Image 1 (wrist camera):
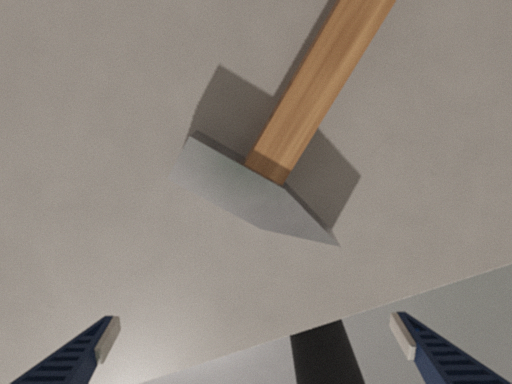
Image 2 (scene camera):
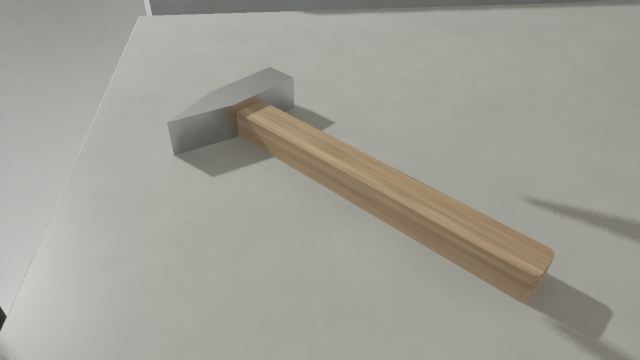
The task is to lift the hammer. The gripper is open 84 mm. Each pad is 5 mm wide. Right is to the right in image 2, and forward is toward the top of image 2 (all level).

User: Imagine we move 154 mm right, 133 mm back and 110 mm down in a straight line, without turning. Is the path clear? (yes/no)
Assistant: yes
